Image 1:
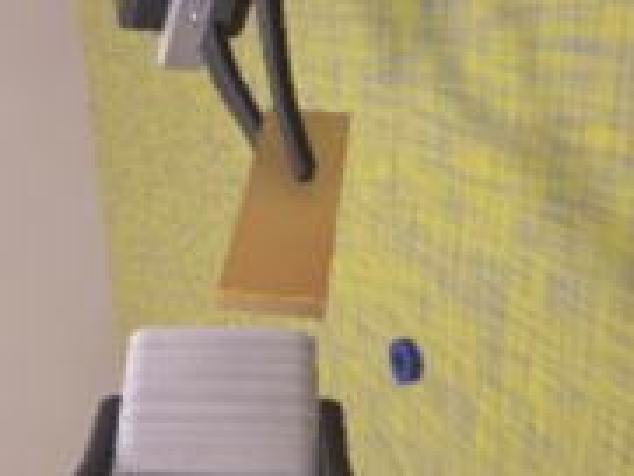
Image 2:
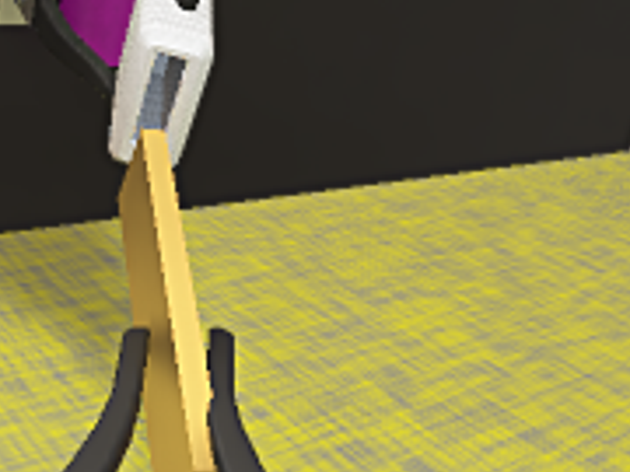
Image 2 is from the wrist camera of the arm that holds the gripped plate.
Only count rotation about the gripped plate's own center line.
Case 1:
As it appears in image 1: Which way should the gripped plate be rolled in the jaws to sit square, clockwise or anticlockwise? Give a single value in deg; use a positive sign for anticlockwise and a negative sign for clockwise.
-18

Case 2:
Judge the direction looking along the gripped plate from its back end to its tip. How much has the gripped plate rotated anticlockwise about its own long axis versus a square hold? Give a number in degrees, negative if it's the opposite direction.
-18

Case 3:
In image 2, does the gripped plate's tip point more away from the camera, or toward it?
Away
